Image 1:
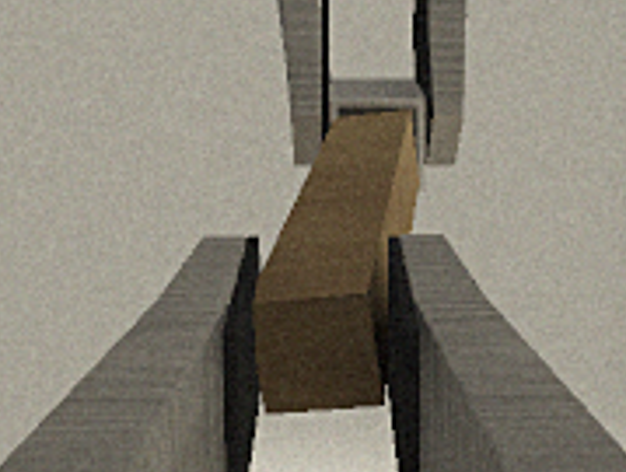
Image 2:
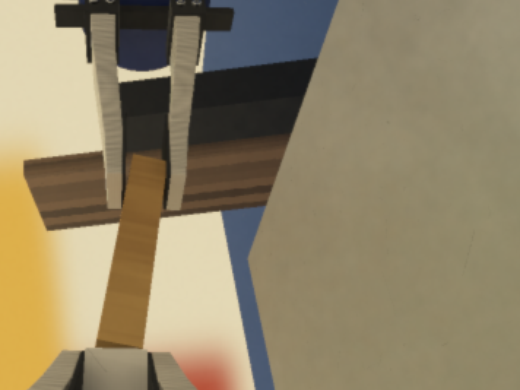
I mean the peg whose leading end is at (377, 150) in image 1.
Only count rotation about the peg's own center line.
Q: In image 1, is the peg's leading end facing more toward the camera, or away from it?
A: Away
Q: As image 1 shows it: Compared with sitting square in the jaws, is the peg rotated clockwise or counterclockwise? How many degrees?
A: Counterclockwise, 8 degrees
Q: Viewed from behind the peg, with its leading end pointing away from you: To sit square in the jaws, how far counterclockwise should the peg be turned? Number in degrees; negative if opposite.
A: -8
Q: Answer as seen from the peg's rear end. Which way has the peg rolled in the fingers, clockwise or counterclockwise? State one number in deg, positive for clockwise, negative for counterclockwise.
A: -8
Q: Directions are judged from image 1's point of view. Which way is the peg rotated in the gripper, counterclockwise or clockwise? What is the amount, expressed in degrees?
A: Counterclockwise, 8 degrees
